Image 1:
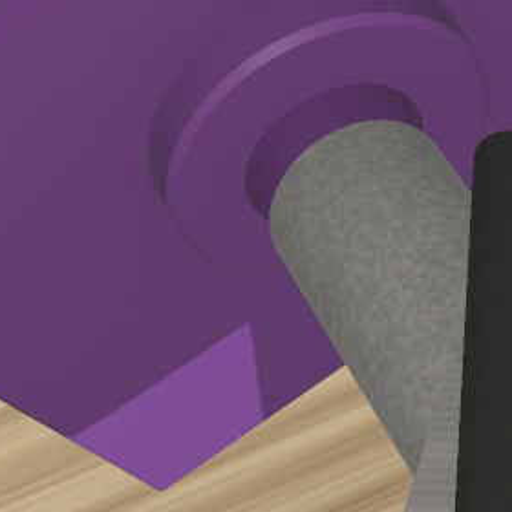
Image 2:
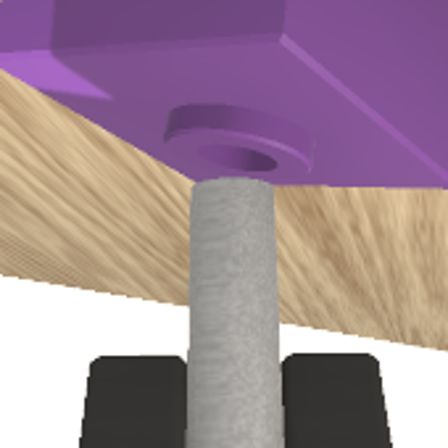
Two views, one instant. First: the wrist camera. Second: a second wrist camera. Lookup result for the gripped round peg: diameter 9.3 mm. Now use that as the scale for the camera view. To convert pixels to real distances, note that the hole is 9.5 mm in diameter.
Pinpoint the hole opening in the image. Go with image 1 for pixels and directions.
[335, 157]
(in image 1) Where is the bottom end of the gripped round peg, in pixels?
[358, 202]
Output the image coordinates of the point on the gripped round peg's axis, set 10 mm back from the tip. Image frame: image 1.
[444, 329]
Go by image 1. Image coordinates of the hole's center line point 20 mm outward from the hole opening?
[510, 470]
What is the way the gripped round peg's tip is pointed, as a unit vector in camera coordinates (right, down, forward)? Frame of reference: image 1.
[-0.43, -0.67, 0.61]
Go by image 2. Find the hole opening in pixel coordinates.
[236, 158]
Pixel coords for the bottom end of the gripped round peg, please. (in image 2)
[232, 188]
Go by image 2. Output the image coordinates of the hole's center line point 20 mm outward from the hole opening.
[205, 384]
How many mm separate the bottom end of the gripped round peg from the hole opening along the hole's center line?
3.1 mm
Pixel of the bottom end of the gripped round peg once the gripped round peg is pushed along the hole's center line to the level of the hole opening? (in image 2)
[236, 158]
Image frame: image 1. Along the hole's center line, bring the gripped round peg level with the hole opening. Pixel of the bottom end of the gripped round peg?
[334, 158]
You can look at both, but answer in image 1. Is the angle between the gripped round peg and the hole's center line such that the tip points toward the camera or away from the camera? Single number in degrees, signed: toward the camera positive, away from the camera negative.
-9
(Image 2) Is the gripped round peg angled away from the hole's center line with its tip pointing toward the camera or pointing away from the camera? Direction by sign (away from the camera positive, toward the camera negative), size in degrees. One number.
1
